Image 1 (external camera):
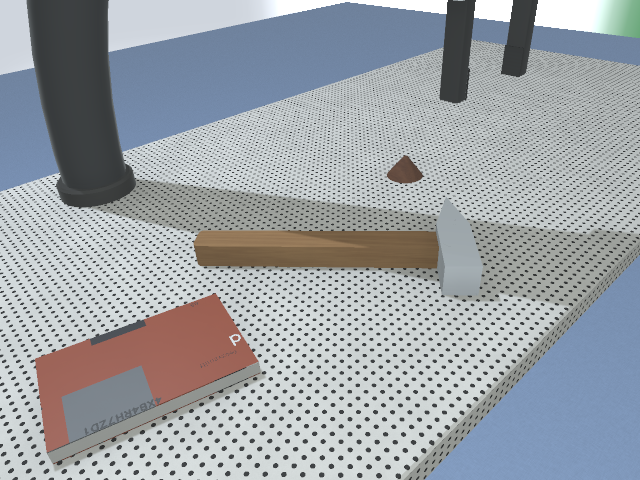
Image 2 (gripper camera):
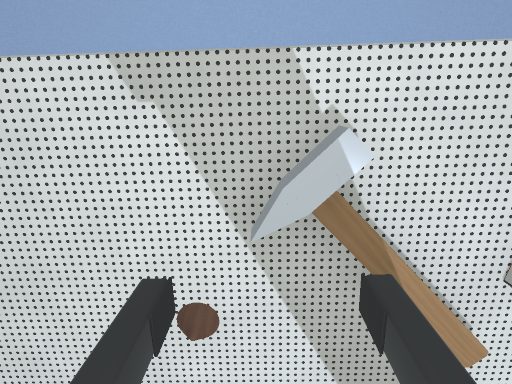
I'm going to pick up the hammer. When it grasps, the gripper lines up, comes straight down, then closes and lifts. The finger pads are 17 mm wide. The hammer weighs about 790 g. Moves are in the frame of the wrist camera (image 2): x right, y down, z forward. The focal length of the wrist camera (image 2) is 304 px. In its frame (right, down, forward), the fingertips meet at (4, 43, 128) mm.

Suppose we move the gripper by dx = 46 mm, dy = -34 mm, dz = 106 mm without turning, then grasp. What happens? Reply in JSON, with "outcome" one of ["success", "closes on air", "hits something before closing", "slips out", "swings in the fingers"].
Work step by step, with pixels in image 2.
Open fingertips: (270, 204) and (372, 202)
Their height above the table: 41 mm
Way in: clear.
Between the pads: nothing. They close 10 mm short of it.
Answer: {"outcome": "closes on air"}

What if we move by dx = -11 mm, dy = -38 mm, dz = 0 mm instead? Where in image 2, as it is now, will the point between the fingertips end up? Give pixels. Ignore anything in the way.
(241, 202)

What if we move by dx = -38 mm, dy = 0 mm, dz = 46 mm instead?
(197, 266)
